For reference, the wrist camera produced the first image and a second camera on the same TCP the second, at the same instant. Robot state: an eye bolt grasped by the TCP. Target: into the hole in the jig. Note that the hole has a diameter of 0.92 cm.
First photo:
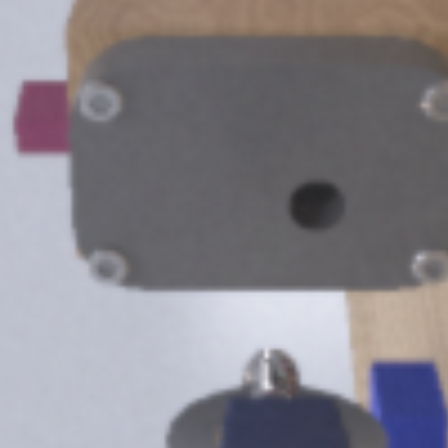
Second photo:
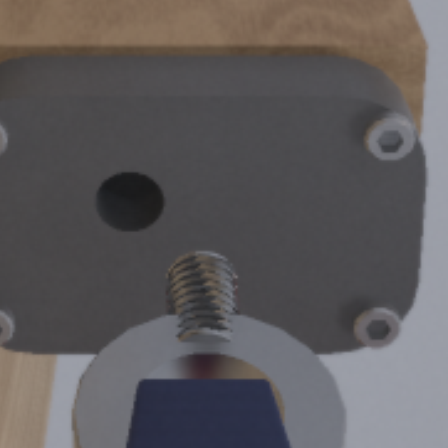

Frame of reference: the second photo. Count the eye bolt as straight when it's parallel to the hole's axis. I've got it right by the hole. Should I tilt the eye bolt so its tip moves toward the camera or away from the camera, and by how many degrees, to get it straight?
Tip away from the camera, 10°
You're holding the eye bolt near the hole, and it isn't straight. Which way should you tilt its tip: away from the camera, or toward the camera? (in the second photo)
away
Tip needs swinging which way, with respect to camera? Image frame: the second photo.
Away from the camera.
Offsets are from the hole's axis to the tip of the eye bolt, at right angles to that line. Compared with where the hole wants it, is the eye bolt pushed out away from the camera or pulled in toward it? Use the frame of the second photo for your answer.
Pulled in
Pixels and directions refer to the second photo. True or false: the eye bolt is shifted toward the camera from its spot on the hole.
True
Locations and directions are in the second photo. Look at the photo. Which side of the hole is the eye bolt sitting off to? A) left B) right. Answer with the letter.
B
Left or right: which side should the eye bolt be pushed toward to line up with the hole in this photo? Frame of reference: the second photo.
left
